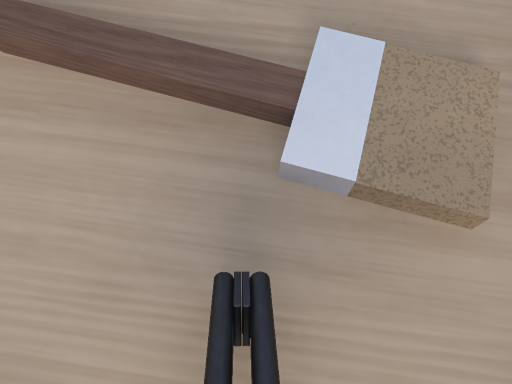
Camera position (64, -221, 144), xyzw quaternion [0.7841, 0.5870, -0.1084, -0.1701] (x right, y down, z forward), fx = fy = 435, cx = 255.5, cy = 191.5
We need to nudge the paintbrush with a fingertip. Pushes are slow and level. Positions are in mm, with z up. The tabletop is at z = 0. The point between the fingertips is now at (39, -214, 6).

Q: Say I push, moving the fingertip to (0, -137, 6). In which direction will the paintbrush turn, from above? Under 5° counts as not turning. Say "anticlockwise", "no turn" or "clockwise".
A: anticlockwise

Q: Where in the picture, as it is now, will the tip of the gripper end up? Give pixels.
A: (410, 129)

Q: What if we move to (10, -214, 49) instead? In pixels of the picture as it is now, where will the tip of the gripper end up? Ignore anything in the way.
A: (209, 145)
